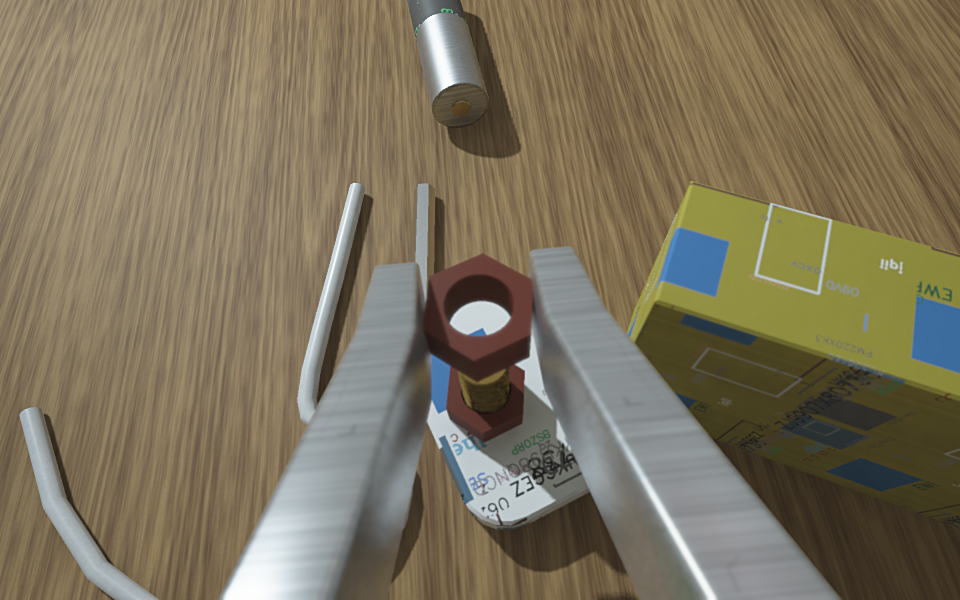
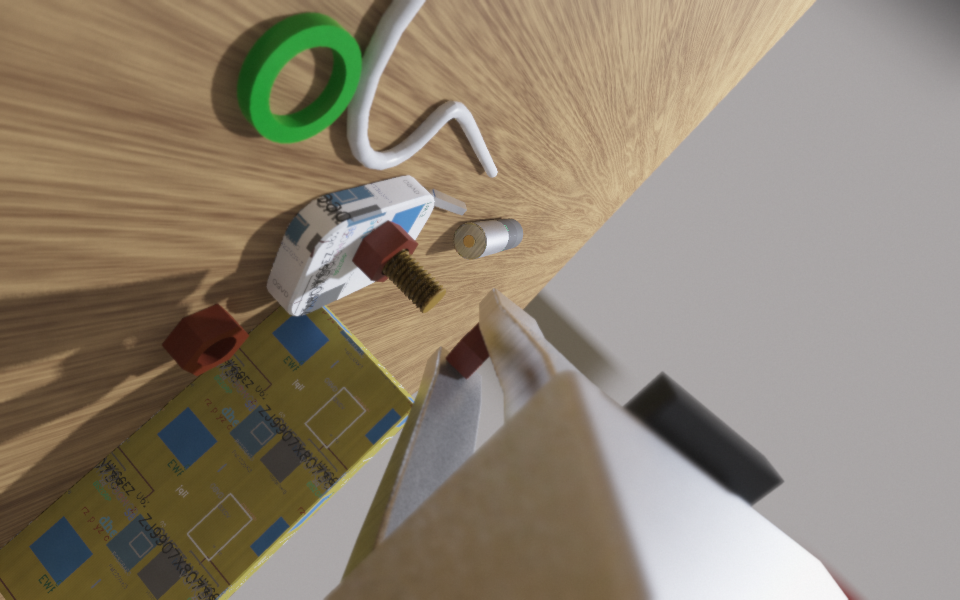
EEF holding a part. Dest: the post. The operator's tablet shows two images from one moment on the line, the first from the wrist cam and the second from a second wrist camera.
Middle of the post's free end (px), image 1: (482, 360)
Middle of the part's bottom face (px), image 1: (481, 329)
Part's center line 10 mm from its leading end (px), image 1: (478, 304)
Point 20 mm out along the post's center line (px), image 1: (478, 322)
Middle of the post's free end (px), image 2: (434, 301)
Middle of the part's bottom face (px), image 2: (467, 335)
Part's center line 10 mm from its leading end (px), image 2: (488, 356)
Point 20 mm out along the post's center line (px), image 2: (475, 342)
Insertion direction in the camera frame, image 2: [-0.70, -0.70, 0.14]
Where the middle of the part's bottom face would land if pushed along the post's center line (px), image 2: (434, 302)
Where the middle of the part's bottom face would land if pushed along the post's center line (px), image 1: (484, 360)
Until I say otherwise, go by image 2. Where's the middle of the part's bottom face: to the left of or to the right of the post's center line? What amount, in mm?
Left, 0.3 mm
